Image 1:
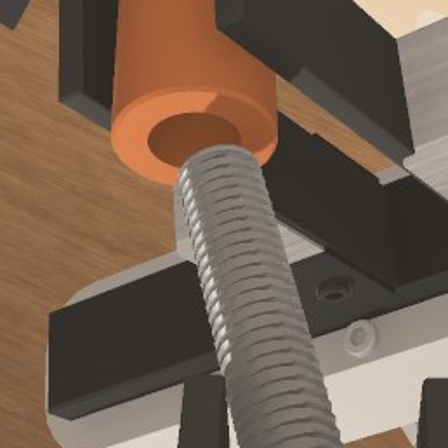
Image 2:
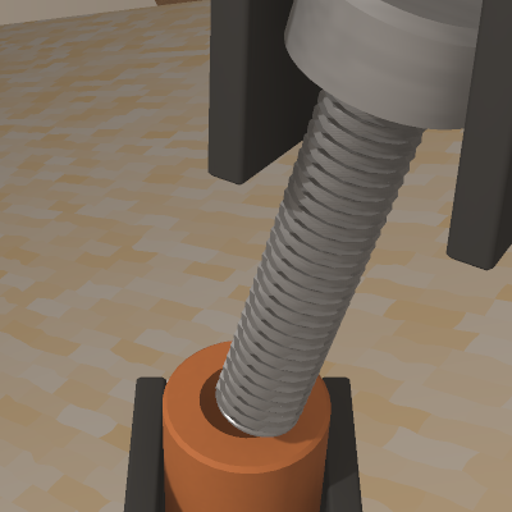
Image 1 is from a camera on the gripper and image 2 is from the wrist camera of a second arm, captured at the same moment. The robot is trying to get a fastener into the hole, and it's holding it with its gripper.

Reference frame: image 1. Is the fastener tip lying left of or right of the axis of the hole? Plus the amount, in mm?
Right, 2.2 mm
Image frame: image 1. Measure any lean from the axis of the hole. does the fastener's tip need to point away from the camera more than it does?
no
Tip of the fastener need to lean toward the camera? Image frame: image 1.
Yes
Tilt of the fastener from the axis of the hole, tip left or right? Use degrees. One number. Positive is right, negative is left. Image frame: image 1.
-10.5
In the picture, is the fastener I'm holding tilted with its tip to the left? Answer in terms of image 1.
Yes
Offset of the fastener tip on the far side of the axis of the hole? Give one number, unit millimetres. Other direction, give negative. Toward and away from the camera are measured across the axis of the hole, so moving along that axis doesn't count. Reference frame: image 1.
1.5
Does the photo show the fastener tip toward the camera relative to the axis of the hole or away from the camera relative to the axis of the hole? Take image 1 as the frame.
Away
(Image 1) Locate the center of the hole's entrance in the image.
(194, 141)
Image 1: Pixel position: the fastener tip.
(218, 172)
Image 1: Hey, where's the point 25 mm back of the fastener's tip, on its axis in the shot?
(278, 399)
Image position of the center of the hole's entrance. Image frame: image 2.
(246, 399)
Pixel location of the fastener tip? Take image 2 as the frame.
(257, 402)
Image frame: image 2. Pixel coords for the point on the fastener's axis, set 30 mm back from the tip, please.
(365, 129)
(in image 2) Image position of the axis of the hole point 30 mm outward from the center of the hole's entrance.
(258, 126)
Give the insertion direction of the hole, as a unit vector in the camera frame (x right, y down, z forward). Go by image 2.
[-0.03, 0.83, 0.56]
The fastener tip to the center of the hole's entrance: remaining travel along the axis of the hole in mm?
2.5 mm
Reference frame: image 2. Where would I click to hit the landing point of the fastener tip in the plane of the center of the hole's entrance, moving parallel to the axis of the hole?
(256, 420)
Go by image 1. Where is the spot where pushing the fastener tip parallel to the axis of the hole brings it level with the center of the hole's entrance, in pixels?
(218, 151)
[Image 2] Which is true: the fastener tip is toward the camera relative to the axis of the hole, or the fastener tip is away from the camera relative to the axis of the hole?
Toward
